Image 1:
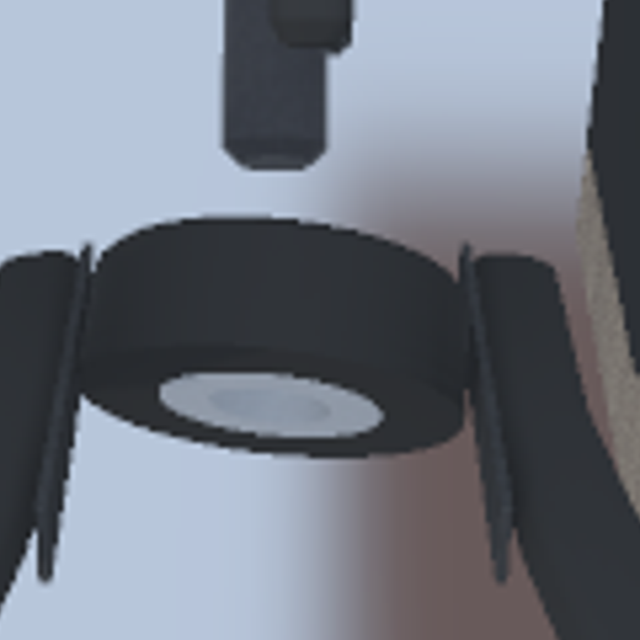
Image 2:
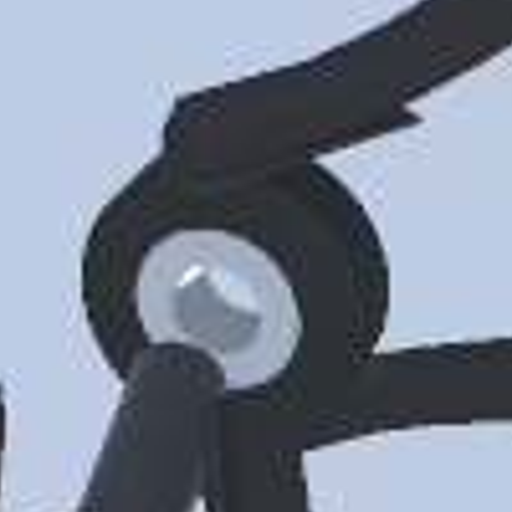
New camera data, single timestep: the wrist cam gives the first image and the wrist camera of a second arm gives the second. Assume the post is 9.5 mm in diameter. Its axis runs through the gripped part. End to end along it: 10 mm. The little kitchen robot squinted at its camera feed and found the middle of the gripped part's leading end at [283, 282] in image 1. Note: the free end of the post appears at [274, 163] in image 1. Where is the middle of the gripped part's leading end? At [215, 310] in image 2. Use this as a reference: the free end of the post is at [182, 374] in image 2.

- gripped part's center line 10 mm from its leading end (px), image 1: [270, 405]
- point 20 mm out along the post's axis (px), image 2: [219, 264]
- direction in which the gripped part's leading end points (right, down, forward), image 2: [-0.41, 0.27, -0.87]
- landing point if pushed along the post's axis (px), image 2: [196, 369]
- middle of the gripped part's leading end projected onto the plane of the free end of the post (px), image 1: [284, 160]
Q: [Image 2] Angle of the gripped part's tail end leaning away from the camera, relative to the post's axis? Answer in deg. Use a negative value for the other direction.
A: 3.2
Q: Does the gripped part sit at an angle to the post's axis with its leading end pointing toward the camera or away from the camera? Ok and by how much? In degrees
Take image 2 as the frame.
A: toward, 3.2°
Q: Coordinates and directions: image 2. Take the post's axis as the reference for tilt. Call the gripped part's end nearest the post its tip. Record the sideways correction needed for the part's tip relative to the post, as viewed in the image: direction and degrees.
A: Right, 11.3°
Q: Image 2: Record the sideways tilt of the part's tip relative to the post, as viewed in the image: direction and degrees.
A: Left, 11.3°
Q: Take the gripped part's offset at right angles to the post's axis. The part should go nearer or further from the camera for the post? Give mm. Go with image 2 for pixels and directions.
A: Further, 1 mm.
